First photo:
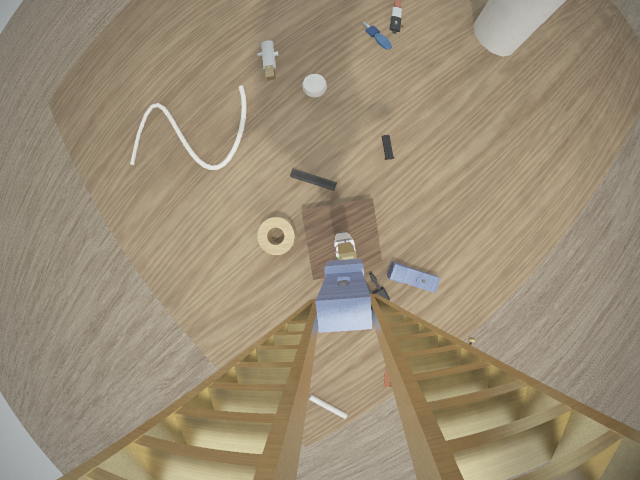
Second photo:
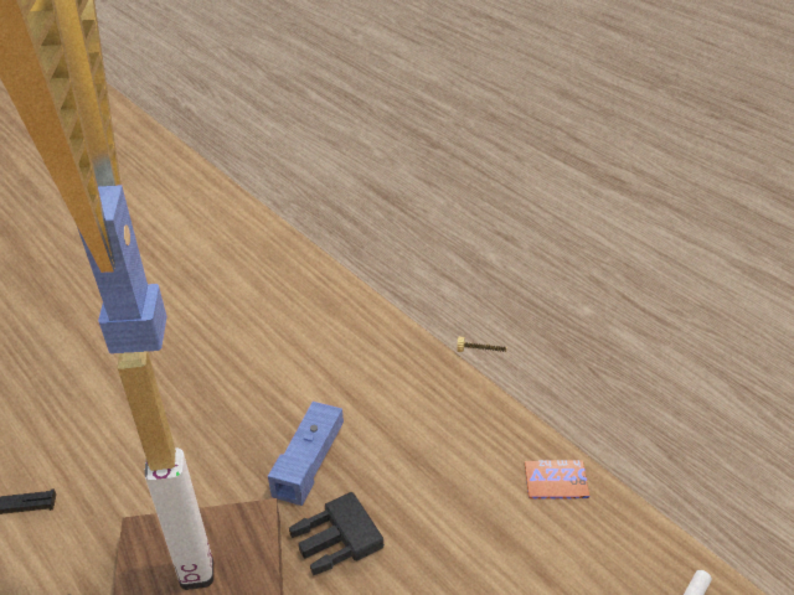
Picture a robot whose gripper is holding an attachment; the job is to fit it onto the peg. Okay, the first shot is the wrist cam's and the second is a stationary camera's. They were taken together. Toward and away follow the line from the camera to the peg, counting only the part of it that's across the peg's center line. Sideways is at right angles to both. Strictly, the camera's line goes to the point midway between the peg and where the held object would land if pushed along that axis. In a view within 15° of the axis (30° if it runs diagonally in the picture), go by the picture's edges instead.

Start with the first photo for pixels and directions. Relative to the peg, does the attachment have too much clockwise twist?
Yes.

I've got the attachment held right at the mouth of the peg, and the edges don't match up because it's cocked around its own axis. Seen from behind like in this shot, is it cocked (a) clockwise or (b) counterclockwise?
a

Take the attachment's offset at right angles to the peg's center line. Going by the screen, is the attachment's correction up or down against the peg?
The correction is up on the screen.

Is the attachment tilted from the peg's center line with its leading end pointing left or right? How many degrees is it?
2 deg right

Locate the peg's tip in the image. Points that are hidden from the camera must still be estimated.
(348, 262)

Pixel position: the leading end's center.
(345, 276)

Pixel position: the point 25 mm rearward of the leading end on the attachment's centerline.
(345, 288)

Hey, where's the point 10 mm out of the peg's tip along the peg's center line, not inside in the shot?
(349, 265)

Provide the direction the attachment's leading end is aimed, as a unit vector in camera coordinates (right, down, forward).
[0.09, -0.10, 0.99]

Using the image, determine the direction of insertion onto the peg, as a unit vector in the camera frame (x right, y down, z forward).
[0.06, -0.09, 0.99]

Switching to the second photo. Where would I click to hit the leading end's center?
(138, 334)

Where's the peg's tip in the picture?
(131, 354)

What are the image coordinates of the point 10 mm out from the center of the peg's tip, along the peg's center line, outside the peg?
(125, 334)

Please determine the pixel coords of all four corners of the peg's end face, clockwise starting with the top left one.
(121, 348), (142, 345), (140, 360), (119, 362)

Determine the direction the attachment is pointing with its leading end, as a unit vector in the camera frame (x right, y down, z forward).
[0.02, 0.74, 0.67]

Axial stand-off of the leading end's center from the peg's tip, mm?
12 mm

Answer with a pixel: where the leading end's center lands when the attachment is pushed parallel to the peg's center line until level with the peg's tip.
(145, 358)

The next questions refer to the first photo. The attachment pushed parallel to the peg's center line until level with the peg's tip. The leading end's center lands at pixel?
(344, 272)
